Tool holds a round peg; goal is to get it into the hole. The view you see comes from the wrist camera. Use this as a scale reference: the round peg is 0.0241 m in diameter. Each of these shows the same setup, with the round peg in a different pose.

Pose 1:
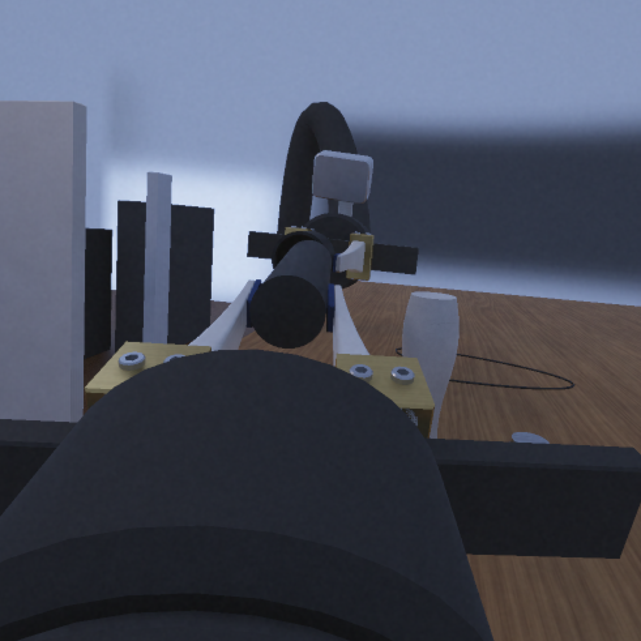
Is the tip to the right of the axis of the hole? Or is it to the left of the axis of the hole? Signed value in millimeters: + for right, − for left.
6

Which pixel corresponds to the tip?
(308, 262)

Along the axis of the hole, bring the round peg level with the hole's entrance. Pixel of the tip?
(311, 261)

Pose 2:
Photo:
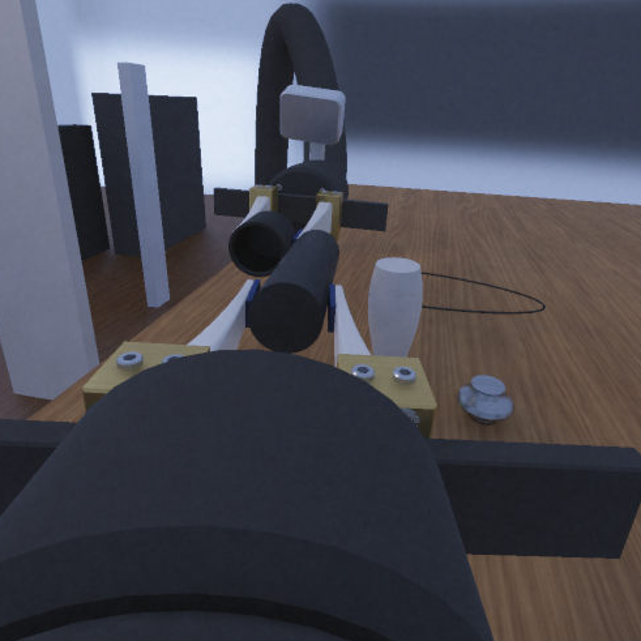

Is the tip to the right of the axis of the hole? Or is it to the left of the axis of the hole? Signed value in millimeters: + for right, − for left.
33

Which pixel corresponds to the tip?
(316, 252)

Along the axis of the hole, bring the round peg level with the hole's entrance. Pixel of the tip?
(317, 251)

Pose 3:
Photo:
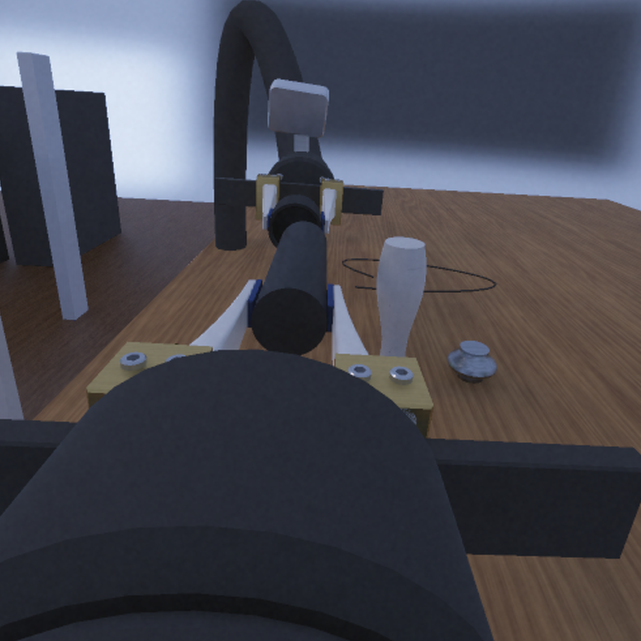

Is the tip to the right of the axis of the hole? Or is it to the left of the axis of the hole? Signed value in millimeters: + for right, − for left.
5

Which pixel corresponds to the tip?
(303, 243)

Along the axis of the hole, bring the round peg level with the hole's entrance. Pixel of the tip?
(304, 230)
